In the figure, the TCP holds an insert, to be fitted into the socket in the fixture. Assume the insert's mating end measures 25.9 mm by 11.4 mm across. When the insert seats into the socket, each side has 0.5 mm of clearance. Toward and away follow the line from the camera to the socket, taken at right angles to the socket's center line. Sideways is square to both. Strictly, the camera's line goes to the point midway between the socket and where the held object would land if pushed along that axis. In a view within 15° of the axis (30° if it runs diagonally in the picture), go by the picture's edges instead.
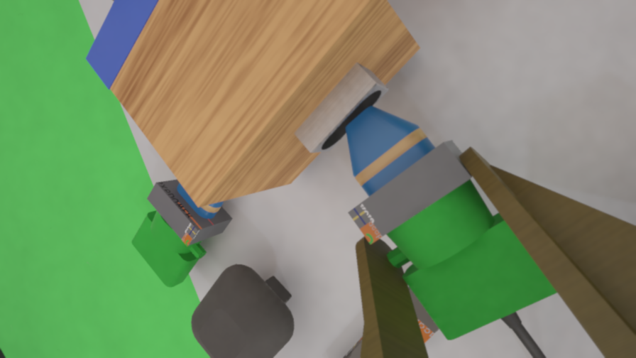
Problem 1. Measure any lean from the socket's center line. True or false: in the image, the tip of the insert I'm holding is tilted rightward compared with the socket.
True
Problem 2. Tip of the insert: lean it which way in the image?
Left
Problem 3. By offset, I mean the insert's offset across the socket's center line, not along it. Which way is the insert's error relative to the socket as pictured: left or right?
Right
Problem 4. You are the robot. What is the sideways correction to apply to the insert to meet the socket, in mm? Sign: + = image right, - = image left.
-2.8 mm
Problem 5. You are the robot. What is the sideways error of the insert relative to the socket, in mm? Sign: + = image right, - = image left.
+2.8 mm
